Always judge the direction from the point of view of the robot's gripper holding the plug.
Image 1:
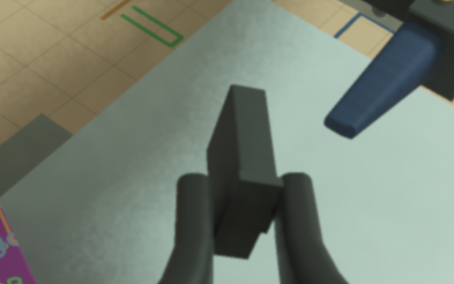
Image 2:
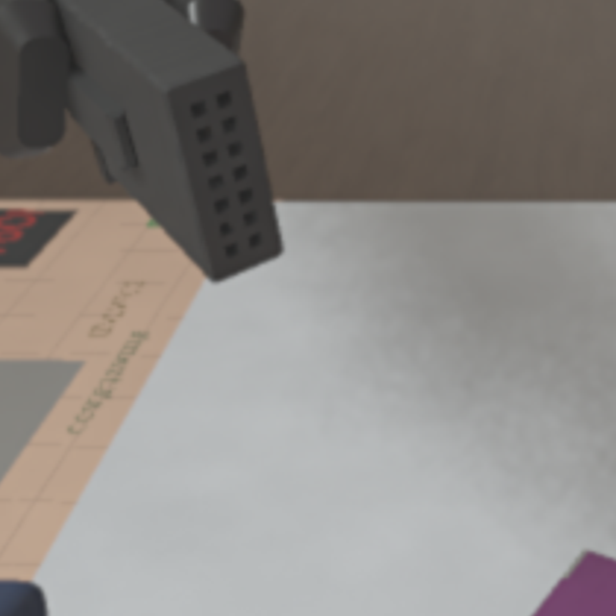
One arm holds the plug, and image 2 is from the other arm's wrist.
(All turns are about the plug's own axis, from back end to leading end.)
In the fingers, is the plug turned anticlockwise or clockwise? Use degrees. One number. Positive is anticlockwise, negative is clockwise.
-16
